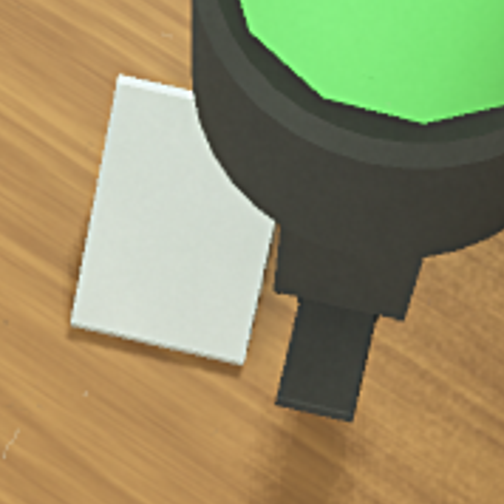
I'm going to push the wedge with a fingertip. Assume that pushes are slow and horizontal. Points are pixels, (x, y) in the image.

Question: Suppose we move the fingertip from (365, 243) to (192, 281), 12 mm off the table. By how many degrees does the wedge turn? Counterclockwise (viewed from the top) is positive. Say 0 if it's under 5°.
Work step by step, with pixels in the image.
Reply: In the image, it goes mostly left.
The center of mass is at (189, 202).
The push's line passes below the center of mass.
Pushing left, below the center of mass, turns it clockwise.
Answer: -27
